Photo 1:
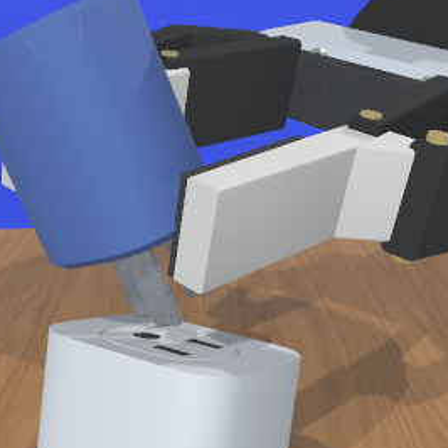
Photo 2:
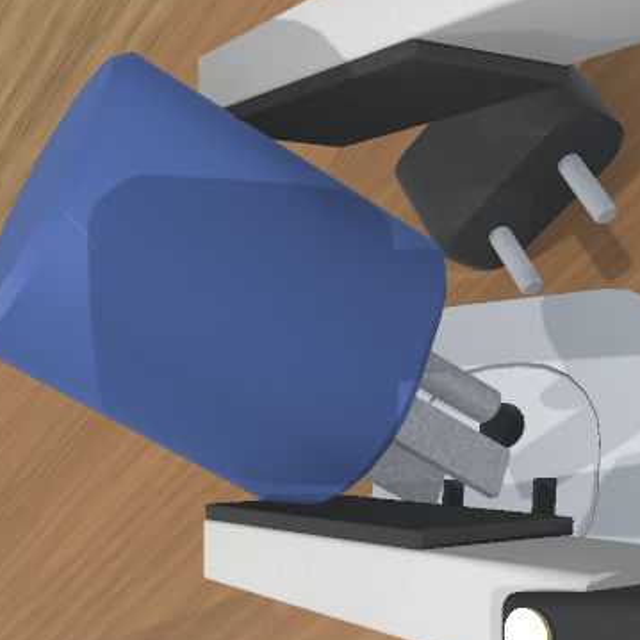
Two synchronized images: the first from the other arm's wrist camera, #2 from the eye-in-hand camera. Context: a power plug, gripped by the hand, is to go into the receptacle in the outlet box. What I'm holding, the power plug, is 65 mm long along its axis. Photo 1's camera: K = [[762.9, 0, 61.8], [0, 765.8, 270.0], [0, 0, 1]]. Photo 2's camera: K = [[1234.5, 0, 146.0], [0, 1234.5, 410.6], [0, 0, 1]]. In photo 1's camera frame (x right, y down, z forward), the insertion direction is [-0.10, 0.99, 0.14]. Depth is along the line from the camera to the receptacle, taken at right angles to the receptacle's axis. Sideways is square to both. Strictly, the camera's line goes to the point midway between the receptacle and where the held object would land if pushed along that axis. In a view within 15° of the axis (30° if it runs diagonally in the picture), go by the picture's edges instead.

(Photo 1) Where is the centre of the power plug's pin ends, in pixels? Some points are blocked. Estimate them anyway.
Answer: [166, 311]
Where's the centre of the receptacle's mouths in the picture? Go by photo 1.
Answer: [168, 341]
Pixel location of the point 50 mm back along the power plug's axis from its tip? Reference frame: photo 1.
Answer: [71, 94]
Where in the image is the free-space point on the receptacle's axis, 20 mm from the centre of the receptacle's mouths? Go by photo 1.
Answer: [179, 249]
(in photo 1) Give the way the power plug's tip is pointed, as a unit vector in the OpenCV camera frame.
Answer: [0.41, 0.88, 0.24]
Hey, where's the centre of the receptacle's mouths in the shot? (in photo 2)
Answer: [499, 470]
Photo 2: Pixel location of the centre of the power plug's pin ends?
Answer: [479, 448]
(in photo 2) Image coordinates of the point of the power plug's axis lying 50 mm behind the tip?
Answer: [146, 255]
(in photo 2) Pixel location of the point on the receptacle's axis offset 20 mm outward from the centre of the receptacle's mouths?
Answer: [422, 436]
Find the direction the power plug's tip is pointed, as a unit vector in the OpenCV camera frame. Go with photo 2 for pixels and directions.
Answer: [0.85, 0.46, 0.27]
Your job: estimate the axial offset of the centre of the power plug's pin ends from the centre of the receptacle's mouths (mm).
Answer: 6.2 mm
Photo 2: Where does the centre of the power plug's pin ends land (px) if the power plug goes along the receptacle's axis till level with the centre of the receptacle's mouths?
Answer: [501, 458]
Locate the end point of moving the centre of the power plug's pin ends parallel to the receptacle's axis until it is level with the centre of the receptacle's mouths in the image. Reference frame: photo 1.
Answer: [163, 339]
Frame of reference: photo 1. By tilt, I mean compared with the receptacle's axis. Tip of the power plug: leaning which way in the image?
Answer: Right
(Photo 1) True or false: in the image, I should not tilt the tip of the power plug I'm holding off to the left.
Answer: False
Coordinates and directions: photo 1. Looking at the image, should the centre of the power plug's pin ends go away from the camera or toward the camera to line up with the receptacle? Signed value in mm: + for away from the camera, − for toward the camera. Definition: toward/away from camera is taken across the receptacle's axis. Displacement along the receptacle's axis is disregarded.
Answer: -1.1
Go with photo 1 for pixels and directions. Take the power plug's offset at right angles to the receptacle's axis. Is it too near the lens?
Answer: No
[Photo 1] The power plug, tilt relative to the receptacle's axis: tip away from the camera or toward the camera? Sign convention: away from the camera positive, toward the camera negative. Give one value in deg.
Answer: 13.0
